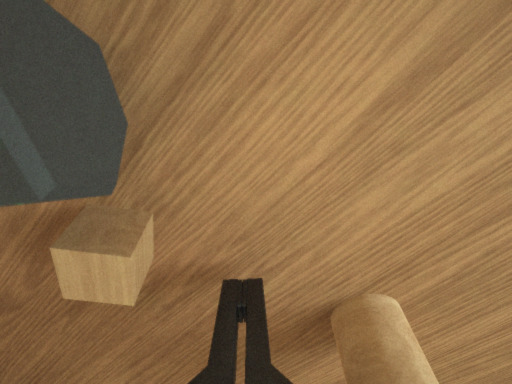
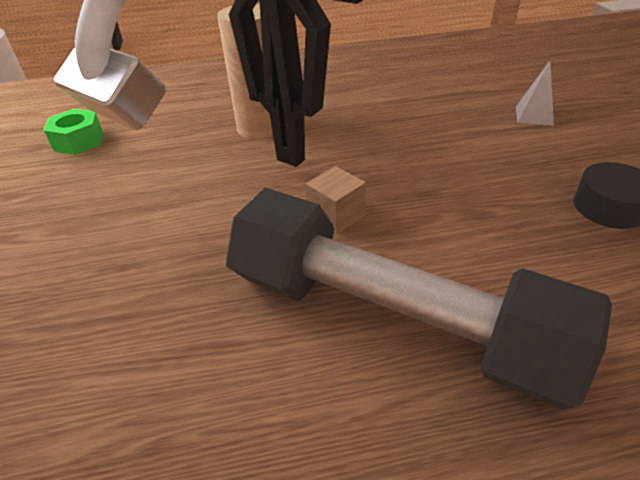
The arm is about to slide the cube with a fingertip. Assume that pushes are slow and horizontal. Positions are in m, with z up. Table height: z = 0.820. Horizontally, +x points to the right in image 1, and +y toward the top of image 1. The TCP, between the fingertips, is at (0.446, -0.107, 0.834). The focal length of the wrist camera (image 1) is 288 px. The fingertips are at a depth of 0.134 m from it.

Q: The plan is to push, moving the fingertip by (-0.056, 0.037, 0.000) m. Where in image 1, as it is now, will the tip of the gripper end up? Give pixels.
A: (100, 224)

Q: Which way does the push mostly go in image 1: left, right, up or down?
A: left

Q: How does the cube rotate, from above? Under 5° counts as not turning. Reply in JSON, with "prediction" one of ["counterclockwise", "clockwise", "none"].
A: {"prediction": "counterclockwise"}
